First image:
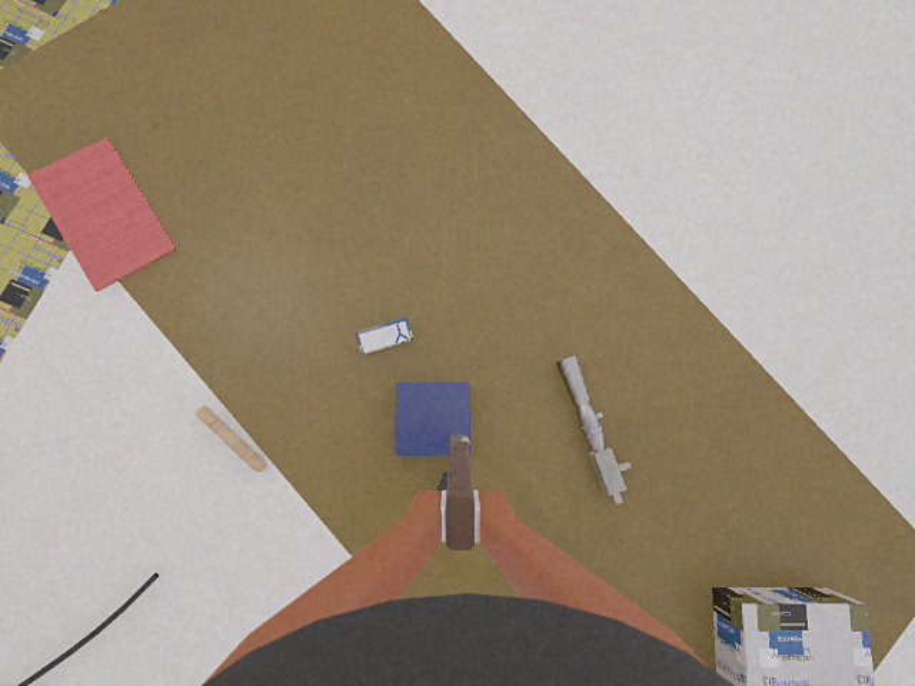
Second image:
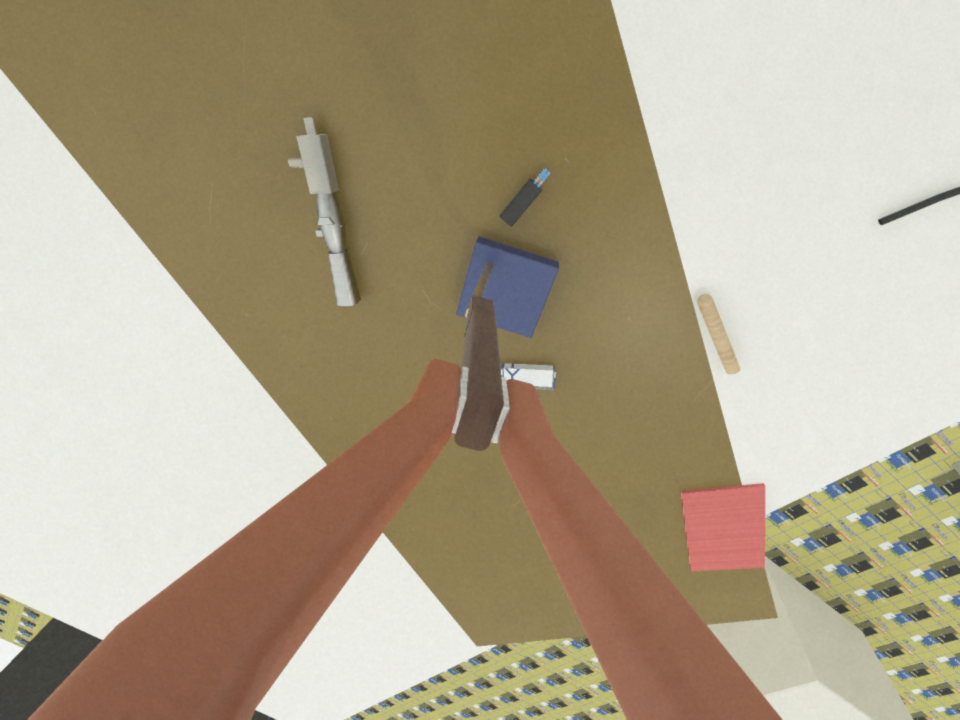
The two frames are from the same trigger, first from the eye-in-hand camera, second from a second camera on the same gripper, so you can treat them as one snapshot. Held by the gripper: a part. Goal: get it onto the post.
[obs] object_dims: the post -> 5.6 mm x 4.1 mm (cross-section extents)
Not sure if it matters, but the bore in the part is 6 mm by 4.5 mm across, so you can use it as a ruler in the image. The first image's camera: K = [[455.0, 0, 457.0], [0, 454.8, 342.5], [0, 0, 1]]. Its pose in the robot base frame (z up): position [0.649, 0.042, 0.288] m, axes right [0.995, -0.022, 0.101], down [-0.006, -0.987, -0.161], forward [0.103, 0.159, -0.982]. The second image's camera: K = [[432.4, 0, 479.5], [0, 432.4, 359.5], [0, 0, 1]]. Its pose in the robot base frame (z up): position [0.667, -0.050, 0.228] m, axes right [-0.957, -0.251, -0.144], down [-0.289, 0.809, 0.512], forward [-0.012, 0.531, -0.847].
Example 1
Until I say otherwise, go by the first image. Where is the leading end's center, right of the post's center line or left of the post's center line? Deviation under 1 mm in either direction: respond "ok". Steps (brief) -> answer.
Leading end at [459, 452], post at [465, 442]
Gap along the axis ≈ 2.5 mm
Pushed straight on, it lands at [458, 451]
Its miss has a component of 6.5 px left
Scale that way ≈ 2.11 px/mm
Offset = 6.5 / 2.11 = 3.1 mm
Answer: left
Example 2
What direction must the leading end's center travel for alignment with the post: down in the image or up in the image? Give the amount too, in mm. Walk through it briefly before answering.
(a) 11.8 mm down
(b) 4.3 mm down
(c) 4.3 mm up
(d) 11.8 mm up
Leading end at [459, 452], post at [465, 442]
Gap along the axis ≈ 2.5 mm
Pushed straight on, it lands at [458, 451]
Its miss has a component of 9.4 px down in the image
Scale that way ≈ 2.17 px/mm
Offset = 9.4 / 2.17 = 4.3 mm
Answer: c
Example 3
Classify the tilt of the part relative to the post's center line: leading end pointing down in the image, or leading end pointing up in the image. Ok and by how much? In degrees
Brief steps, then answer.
Leading end at [459, 452]
50 mm back along its center line: [459, 486]
If it were straight, that would be at [473, 462]
The difference has a component of 23.4 px down in the image
At about 2.9 px/mm, that's 23.4 / 2.9 = 8.1 mm
Its rear end leans asin(8.1 / 50) = 9° that way, so its leading end points up in the image
Answer: up, 9 degrees
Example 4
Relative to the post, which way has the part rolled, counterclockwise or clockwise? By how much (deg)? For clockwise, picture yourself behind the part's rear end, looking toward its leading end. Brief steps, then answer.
Across its leading end, its midline runs from [449, 452] to [468, 452]
Matched to the post, that would run from [449, 452] to [468, 452]
So it's rolled about 0°
Answer: 0 degrees
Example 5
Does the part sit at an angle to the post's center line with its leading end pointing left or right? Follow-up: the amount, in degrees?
right, 6 degrees
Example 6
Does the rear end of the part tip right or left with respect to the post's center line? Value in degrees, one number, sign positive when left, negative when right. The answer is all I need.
6
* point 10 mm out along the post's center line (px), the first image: [467, 443]
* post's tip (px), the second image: [470, 313]
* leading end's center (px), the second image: [479, 309]
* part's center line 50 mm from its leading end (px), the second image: [479, 360]
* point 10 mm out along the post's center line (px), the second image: [466, 324]
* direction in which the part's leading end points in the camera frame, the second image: [0.00, -0.40, 0.92]
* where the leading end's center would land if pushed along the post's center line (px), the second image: [480, 307]
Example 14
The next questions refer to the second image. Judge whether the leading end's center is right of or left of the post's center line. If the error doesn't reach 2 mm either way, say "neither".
right
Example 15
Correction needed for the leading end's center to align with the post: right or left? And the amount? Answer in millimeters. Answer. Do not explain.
left, 2.9 mm
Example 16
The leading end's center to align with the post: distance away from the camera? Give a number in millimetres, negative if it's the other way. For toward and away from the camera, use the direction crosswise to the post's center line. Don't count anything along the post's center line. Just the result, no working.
4.5
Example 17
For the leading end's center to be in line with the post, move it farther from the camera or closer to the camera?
farther
